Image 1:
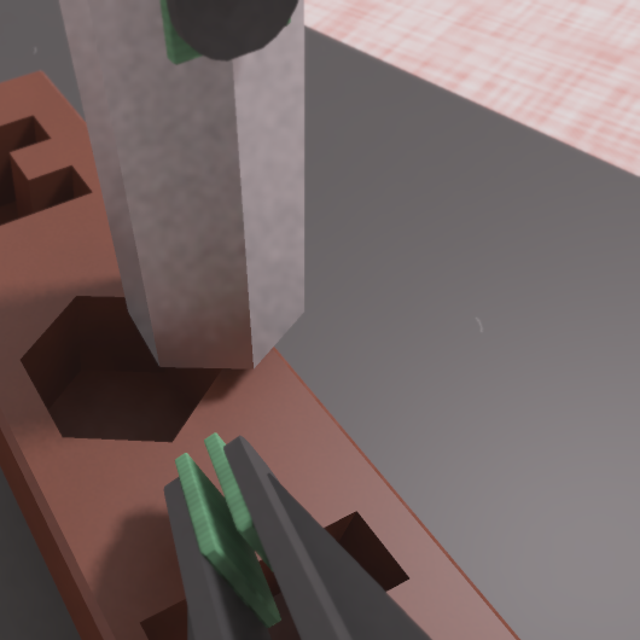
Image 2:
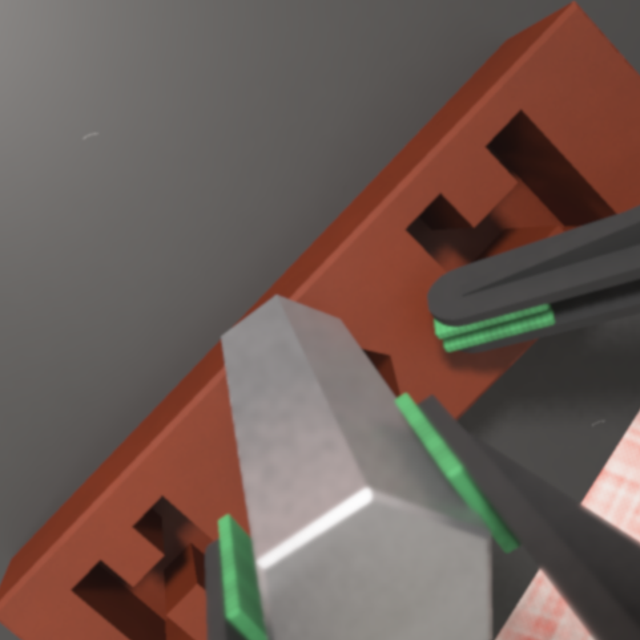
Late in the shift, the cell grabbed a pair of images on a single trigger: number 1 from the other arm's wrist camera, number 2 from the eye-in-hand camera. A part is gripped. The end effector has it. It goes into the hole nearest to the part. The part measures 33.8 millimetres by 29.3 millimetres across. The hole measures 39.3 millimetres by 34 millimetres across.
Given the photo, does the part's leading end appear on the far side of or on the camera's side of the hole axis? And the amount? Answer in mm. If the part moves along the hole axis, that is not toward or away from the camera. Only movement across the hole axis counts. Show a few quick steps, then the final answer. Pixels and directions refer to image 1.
Image 1: leading end at [213, 315], hole at [120, 363]
Image 2: leading end at [283, 358], hole at [336, 410]
Let g be the gap along the axis, d the offset away from image 1's camera, and s the offset to the right in image 1
s ≈ 17.1 mm
In image 1 it looks 9.6 mm out along the axis: 0.59 g + 0.8 d - 0.08 s = 9.6
In image 2 it looks -18.1 mm out along the axis: 0.35 g - 0.57 d - 0.75 s = -18.1
Solving: g = 3.3 mm, d = 11.3 mm
=> 11.3 mm to the far side
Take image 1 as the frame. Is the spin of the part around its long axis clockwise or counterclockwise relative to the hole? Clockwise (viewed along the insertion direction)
Clockwise
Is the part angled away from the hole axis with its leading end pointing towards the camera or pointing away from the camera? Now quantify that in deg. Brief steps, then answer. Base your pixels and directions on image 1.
If it were straight, the part would be seen about 40° from end-on
It's seen about 46° from end-on
Its rear end leans 46 - 40 = 6° away from the camera, so its leading end points towards the camera
=> 6 degrees towards
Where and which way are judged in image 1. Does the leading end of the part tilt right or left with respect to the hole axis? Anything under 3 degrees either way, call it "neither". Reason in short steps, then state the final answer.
Leading end at [213, 315]
30 mm back along its center line: [198, 187]
If it were straight, that would be at [231, 198]
The difference has a component of 33.2 px left
At about 6.1 px/mm, that's 33.2 / 6.1 = 5.4 mm
Its rear end leans asin(5.4 / 30) = 10° that way, so its leading end points right
=> Right
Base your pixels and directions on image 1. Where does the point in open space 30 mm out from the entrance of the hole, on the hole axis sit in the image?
[121, 253]
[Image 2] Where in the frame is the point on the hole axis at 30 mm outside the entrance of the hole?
[374, 441]
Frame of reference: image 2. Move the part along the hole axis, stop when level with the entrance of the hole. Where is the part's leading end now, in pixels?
[281, 356]
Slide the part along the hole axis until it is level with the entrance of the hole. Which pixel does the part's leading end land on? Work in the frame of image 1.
[211, 325]
